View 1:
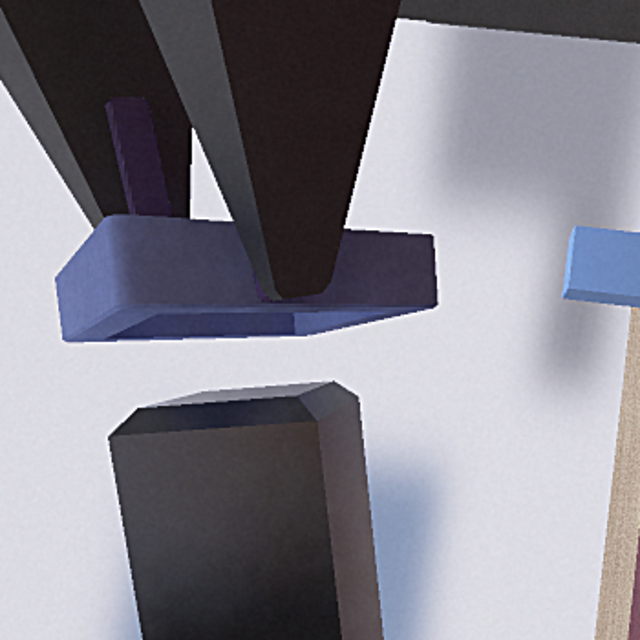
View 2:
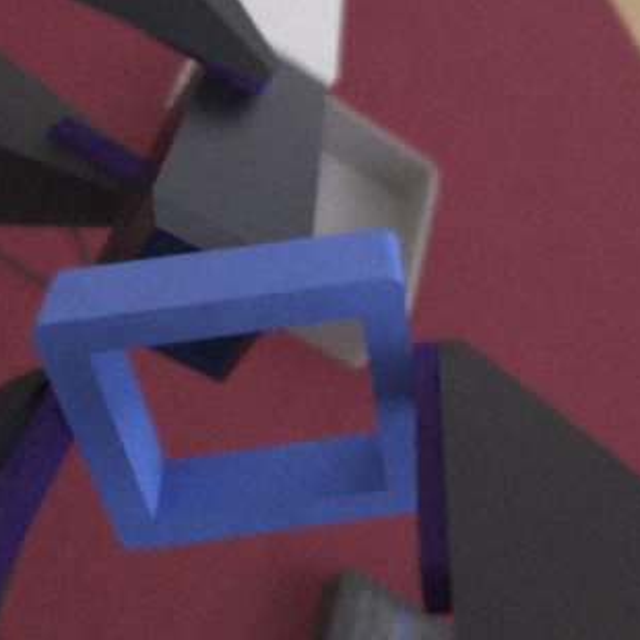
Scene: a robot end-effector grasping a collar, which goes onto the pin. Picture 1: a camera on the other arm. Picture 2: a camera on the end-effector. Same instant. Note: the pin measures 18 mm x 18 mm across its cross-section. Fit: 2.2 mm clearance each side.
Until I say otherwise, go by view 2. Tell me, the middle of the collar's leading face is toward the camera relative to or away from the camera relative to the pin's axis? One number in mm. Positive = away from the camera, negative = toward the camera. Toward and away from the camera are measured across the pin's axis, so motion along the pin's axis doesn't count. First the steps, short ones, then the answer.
View 2: leading end at [253, 369], pin at [185, 306]
View 1: leading end at [241, 325], pin at [244, 393]
Let g be the gap along the axis, d the offset away from view 2's camera, and s the offset to the right in view 2
s ≈ 7.8 mm
In view 2 it looks 4.1 mm out along the axis: 0.66 g + 0.75 d - 0.05 s = 4.1
In view 1 it looks 6.8 mm out along the axis: 1.0 g + 0.07 s = 6.8
Solving: g = 6.3 mm, d = 0.5 mm
Answer: +0.5
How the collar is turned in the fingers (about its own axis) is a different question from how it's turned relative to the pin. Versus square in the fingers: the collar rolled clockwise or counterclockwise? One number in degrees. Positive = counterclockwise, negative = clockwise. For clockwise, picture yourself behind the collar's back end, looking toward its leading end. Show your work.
Across its leading end, its midline runs from [97, 390] to [409, 348]
Square in the fingers, that would run from [97, 391] to [408, 347]
So it's rolled about 0°
Answer: 0
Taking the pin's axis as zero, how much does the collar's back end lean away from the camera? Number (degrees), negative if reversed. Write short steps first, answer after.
If it were straight, the collar would be seen about 44° from end-on
It's seen about 47° from end-on
Its back end leans 47 - 44 = 3° away from the camera, so its leading end points toward the camera
Answer: +3
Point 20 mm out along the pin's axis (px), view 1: [214, 167]
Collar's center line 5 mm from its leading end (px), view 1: [236, 276]
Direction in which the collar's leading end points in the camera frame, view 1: [0.07, 0.99, 0.11]
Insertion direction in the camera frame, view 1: [0.09, 0.98, 0.19]
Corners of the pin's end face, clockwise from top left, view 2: [156, 225], [281, 291], [212, 378], [91, 321]
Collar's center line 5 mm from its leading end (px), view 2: [250, 411]
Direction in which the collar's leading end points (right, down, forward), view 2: [-0.08, -0.50, 0.86]
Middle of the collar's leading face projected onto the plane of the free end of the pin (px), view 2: [261, 324]
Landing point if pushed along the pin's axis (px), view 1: [249, 387]
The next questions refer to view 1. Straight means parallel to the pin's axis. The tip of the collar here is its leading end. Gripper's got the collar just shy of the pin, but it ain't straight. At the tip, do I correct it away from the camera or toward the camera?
Away
